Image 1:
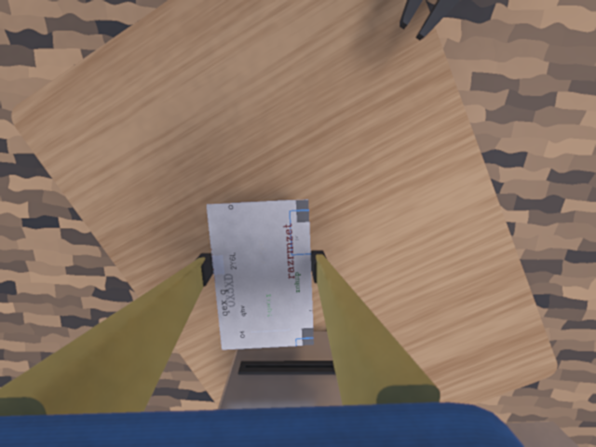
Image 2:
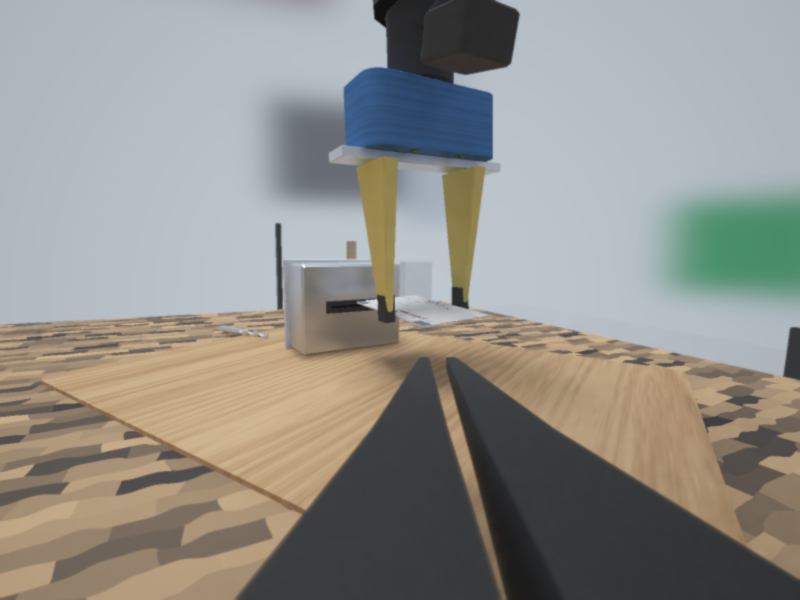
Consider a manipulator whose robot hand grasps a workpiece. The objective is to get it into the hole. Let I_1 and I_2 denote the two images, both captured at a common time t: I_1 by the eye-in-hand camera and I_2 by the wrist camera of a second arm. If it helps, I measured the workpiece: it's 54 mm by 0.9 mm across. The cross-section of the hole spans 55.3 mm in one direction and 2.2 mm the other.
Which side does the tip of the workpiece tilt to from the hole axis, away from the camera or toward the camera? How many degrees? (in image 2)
2° toward
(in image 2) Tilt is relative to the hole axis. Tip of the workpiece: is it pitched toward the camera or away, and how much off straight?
Toward, 2°
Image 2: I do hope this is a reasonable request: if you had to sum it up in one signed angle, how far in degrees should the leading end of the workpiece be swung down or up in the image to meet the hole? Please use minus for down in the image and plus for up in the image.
-2°
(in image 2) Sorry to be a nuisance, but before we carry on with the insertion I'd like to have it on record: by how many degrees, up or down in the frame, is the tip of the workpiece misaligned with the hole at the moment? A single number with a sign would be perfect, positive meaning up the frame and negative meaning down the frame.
+2°
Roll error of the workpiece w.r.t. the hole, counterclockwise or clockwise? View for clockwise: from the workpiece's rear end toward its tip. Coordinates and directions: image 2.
counterclockwise
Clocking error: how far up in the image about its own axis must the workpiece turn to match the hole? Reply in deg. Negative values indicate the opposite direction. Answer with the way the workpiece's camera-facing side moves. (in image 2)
+2
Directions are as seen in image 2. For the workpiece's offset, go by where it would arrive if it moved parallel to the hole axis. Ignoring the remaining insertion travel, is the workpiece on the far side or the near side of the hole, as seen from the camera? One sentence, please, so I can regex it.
It is on the far side.
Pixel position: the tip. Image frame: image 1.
(267, 346)
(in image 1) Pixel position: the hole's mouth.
(288, 366)
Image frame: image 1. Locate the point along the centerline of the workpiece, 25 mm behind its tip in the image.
(265, 307)
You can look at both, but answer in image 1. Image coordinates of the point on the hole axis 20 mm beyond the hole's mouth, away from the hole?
(287, 338)
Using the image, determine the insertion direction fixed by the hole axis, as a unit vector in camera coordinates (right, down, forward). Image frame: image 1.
[0.03, 0.97, 0.23]
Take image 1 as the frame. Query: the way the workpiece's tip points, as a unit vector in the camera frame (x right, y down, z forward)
[0.05, 0.98, 0.18]
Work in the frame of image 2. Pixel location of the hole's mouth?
(362, 305)
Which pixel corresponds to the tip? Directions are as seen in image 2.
(386, 298)
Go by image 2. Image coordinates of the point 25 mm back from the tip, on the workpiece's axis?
(404, 304)
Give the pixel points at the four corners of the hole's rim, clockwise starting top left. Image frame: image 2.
(331, 306), (391, 302), (391, 304), (331, 308)
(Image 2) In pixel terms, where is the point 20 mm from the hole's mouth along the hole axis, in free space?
(374, 308)
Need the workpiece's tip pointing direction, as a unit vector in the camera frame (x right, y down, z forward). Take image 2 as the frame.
[-0.54, -0.16, 0.82]
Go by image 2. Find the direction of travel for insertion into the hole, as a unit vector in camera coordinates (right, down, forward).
[-0.52, -0.11, 0.84]
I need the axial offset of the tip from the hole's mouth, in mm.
20.1
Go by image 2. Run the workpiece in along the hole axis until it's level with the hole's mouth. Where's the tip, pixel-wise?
(375, 296)
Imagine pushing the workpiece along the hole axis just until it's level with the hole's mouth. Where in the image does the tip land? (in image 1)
(269, 375)
